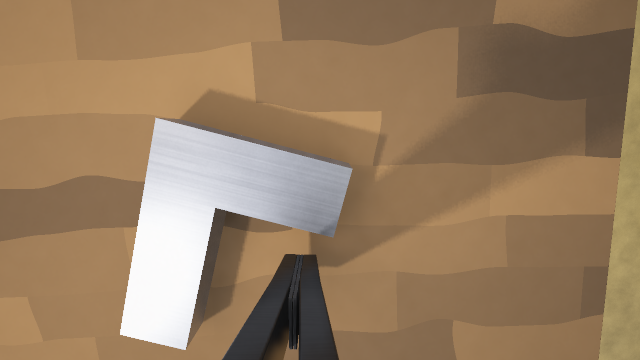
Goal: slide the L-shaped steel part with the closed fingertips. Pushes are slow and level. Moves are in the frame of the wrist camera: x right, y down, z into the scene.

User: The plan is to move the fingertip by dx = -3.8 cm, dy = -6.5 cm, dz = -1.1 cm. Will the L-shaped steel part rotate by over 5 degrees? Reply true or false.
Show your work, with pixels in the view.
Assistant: The push goes from [300, 274] to [205, 120].
In the view, it goes mostly up.
The center of mass is at [216, 217].
The push's line passes right of the center of mass.
Pushing up, right of the center of mass, turns it counterclockwise.
Answer: true
